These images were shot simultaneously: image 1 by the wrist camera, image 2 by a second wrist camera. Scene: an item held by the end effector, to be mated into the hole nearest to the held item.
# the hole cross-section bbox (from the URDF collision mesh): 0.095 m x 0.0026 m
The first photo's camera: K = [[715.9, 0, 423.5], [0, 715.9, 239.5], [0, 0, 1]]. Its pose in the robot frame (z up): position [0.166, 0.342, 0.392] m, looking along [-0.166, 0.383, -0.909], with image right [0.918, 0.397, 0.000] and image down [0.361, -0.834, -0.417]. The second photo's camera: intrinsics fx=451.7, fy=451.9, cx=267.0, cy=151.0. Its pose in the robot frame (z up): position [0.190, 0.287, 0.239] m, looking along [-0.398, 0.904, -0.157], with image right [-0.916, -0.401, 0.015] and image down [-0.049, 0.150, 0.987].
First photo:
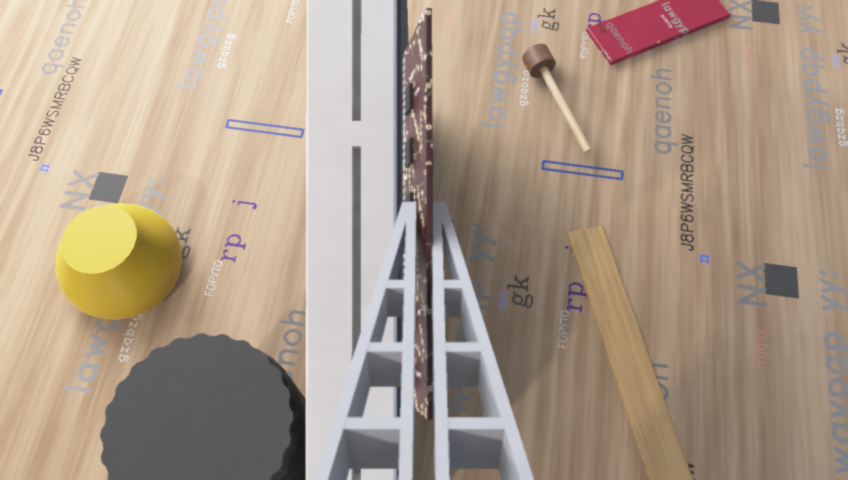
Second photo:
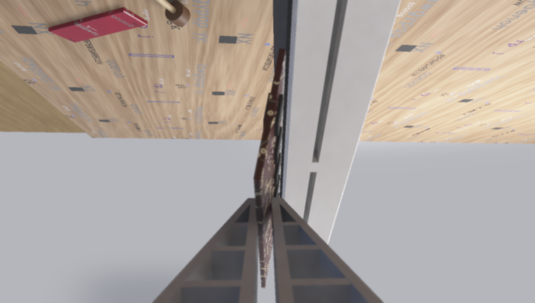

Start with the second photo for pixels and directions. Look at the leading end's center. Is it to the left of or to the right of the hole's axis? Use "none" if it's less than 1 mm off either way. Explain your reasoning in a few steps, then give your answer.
Leading end at (279, 147), hole at (329, 78)
Gap along the axis ≈ 7.5 mm
Pushed straight in, it lands at (278, 128)
Its miss has a component of 53.9 px to the left
Scale that way ≈ 3.19 px/mm
Offset = 53.9 / 3.19 = 16.9 mm
So: left
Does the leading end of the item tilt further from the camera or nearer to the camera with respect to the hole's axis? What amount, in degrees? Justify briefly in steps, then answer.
Leading end at (279, 147)
30 mm back along its center line: (264, 233)
If it were straight, that would be at (282, 232)
The difference has a component of 1.2 px further from the camera
At about 1.33 px/mm, that's 1.2 / 1.33 = 0.9 mm
Its back end leans asin(0.9 / 30) = 2° that way, so its leading end points nearer to the camera
So: nearer, 2 deg
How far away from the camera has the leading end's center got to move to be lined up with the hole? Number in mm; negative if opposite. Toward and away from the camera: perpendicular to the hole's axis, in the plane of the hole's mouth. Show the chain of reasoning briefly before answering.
Leading end at (279, 147), hole at (329, 78)
Gap along the axis ≈ 7.5 mm
Pushed straight in, it lands at (278, 128)
Its miss has a component of 45.8 px further from the camera
Scale that way ≈ 1.97 px/mm
Offset = 45.8 / 1.97 = 23.2 mm
So: -23.2
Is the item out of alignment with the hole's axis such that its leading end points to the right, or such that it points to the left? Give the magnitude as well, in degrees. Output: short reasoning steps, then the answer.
Leading end at (279, 147)
30 mm back along its center line: (264, 233)
If it were straight, that would be at (282, 232)
The difference has a component of 18.4 px to the left
At about 3.38 px/mm, that's 18.4 / 3.38 = 5.4 mm
Its back end leans asin(5.4 / 30) = 10° that way, so its leading end points to the right
So: right, 10 deg
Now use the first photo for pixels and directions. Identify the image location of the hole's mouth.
(356, 312)
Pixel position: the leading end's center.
(406, 223)
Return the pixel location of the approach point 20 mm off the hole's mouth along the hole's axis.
(349, 318)
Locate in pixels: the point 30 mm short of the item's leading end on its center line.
(425, 212)
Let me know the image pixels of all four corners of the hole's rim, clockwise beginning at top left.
(352, 151), (361, 151), (360, 475), (351, 475)
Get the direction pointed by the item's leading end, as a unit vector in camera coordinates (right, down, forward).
[-0.18, 0.07, 0.98]
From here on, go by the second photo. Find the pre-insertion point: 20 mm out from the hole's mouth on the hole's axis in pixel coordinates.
(335, 134)
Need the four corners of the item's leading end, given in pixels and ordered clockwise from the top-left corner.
(279, 54), (285, 55), (279, 201), (275, 201)
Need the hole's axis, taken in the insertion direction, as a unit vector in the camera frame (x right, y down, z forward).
[-0.02, -0.84, 0.54]
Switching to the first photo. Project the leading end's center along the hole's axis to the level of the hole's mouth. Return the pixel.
(406, 224)
